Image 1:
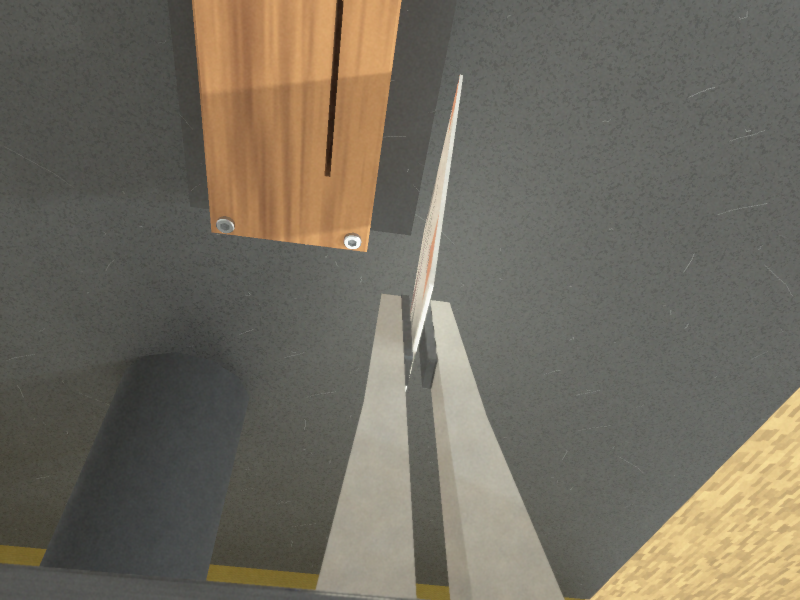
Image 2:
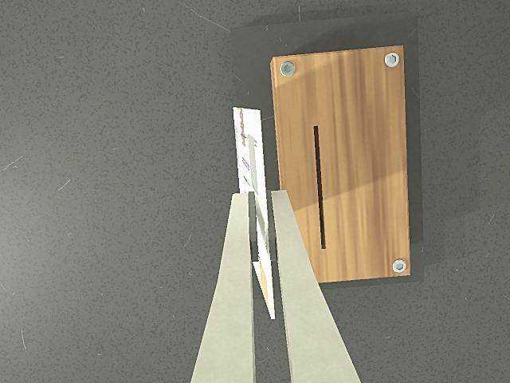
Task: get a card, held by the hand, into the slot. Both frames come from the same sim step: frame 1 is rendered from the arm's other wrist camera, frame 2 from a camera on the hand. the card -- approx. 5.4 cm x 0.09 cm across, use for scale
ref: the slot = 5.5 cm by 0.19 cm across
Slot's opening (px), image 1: (333, 97)
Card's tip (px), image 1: (441, 159)
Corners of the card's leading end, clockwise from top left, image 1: (458, 79), (462, 79), (427, 226), (425, 225)
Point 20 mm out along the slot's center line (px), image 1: (325, 132)
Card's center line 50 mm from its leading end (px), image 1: (424, 266)
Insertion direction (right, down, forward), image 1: [0.02, -0.70, 0.72]
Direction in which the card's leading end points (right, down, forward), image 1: [0.12, -0.68, 0.72]
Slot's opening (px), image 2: (319, 188)
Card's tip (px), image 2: (239, 172)
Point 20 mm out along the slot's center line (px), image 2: (326, 197)
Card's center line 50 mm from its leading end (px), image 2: (251, 193)
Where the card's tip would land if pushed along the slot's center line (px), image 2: (239, 169)
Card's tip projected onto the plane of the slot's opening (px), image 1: (441, 147)
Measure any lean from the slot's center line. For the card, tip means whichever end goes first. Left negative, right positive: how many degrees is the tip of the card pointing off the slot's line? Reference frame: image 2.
-6°
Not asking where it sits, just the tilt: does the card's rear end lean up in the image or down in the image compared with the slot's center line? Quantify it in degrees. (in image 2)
0°
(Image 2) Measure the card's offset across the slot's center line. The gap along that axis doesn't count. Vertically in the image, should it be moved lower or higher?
Lower
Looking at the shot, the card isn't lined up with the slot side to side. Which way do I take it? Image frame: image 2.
Right
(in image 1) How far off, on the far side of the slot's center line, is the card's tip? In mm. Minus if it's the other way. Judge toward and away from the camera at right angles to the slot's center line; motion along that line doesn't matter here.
+13.2
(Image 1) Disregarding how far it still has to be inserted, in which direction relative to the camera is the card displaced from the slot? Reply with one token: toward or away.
away
